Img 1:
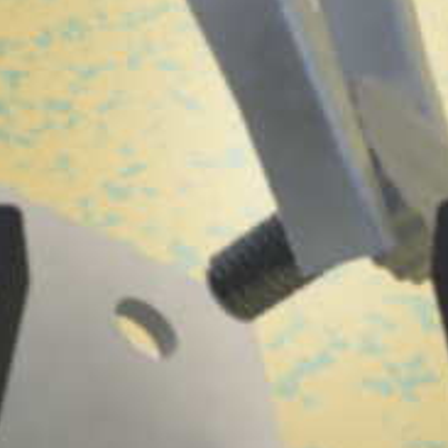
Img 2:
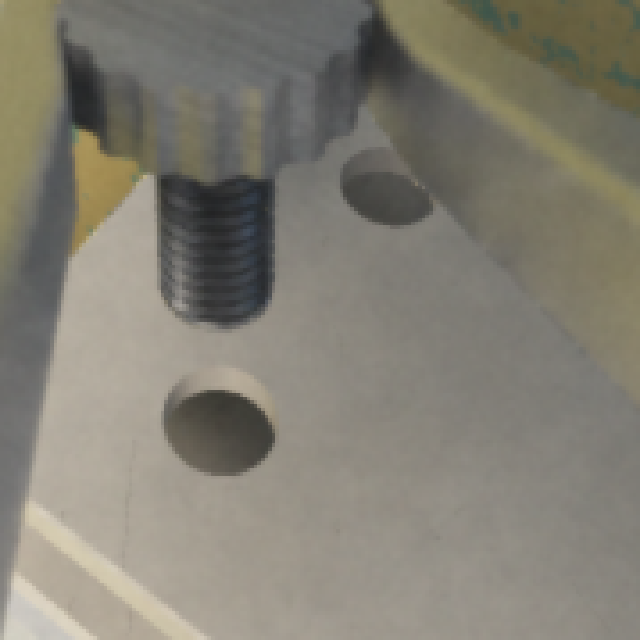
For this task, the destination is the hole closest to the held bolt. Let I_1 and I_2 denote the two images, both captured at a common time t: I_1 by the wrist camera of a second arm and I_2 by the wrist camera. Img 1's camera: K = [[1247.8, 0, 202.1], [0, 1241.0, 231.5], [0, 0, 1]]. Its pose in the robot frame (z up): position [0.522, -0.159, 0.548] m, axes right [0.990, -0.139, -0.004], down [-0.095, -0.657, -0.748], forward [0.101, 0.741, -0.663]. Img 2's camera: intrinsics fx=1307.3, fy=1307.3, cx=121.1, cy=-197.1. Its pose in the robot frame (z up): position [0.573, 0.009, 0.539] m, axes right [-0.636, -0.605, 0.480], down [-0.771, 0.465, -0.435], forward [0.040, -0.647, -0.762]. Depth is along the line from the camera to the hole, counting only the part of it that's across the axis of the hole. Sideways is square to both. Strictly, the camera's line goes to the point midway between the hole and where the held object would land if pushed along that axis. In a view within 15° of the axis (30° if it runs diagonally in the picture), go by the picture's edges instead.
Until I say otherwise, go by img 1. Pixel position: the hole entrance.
[147, 327]

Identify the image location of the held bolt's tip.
[229, 290]

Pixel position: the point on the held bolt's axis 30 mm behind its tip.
[421, 160]

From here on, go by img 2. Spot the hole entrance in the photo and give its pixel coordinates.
[220, 419]

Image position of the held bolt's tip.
[216, 288]

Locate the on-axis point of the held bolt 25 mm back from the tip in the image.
[213, 49]

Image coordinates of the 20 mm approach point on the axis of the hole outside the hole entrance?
[225, 280]

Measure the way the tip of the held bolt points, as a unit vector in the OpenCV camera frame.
[0.04, 0.90, 0.43]

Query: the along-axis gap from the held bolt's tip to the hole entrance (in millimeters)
13 mm

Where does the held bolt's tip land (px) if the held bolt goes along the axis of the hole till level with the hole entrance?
[214, 376]

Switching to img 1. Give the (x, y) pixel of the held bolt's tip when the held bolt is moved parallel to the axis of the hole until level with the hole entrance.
[166, 352]

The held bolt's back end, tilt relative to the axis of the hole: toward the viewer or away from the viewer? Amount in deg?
toward, 2°

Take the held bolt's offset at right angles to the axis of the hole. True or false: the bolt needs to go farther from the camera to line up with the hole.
True

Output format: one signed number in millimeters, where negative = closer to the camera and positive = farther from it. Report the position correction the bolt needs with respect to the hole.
1

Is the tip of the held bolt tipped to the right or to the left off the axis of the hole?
left

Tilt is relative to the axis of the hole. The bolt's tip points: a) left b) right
a

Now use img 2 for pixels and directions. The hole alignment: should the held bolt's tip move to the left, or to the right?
right

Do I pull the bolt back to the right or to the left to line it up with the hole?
right

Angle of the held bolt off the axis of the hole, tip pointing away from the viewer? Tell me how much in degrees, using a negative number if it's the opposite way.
-9

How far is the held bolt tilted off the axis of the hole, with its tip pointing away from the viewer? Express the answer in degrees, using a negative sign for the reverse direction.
-9
